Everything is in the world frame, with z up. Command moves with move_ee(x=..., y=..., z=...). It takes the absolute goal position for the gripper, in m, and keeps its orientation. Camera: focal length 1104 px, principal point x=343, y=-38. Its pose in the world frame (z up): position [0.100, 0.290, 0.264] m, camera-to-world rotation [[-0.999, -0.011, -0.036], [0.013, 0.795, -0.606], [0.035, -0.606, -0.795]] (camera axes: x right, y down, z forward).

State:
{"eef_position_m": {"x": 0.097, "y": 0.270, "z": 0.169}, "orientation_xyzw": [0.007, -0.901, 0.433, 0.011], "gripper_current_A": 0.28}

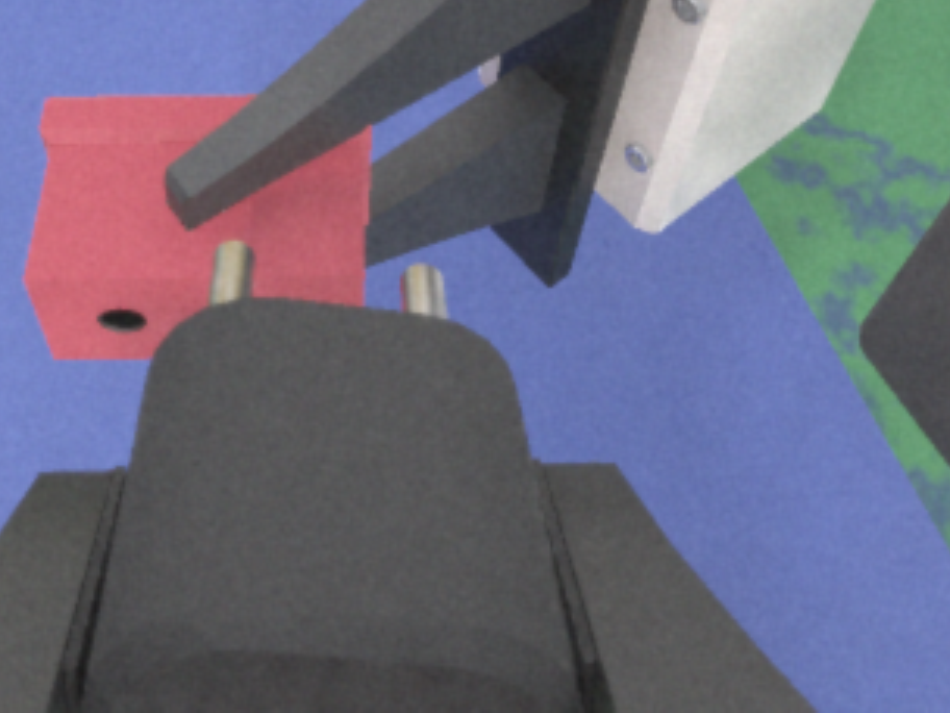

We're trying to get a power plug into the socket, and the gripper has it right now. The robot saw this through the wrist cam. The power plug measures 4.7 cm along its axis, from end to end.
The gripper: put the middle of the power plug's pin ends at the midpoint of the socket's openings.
move_ee(x=0.112, y=0.267, z=0.144)
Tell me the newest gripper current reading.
0.28 A
